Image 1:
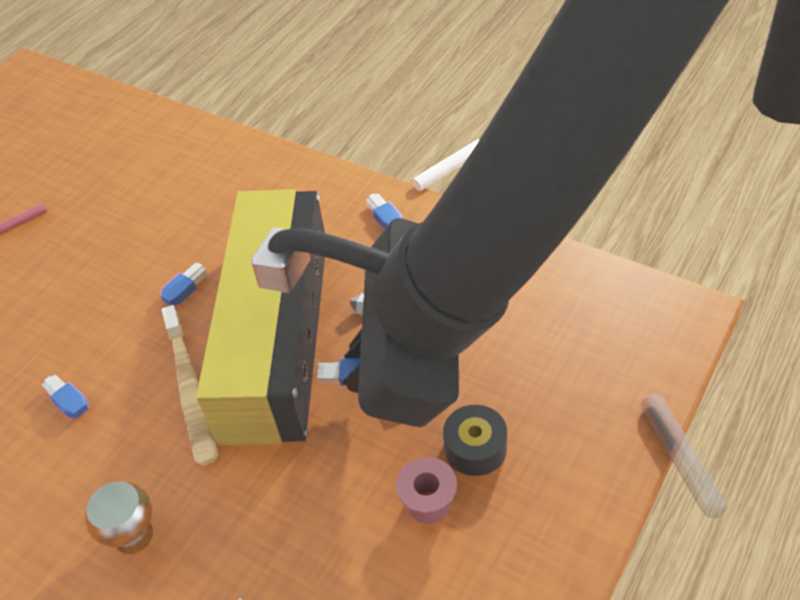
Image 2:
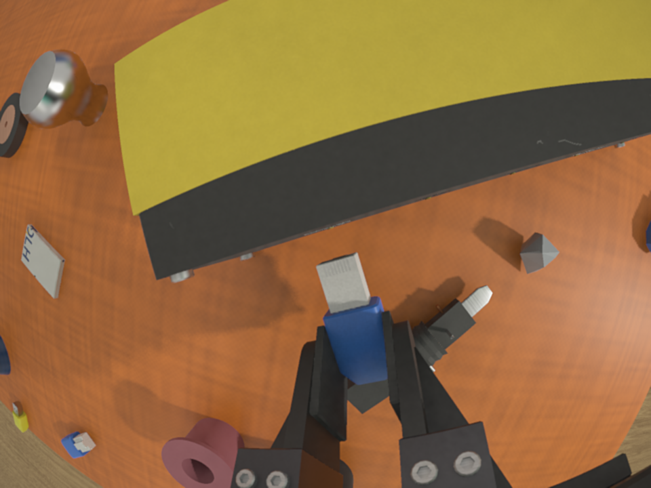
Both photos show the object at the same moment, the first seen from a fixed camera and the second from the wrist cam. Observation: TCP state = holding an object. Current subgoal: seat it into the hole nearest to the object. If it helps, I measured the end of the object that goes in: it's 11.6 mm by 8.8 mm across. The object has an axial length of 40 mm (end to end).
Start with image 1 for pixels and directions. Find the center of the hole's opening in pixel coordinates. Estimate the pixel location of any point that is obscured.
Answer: (304, 371)

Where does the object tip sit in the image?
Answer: (318, 372)

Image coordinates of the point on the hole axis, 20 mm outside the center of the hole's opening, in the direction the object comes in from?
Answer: (333, 370)

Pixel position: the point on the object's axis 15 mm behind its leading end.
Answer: (340, 372)

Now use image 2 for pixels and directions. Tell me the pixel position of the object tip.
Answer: (336, 258)

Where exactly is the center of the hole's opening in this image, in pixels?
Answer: (327, 227)

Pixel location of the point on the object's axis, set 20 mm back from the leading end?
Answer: (356, 321)

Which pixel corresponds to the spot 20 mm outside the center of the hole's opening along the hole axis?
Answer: (348, 293)

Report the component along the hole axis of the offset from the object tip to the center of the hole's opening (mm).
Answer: 9.4

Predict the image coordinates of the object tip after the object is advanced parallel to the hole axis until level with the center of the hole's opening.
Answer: (327, 228)

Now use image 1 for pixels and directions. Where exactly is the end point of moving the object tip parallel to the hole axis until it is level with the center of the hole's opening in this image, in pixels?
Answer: (304, 373)

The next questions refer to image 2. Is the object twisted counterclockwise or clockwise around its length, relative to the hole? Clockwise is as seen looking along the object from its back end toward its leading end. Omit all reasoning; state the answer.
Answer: counterclockwise

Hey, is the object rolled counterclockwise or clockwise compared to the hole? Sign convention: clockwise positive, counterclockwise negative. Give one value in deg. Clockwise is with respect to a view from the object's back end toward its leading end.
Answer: -8

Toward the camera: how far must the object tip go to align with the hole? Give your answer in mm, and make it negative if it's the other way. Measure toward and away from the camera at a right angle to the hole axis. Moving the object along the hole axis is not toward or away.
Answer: 2.0

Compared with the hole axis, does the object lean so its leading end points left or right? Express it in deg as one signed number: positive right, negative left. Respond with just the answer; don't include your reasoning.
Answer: 0

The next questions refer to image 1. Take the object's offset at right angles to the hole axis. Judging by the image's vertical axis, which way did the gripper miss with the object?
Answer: Down
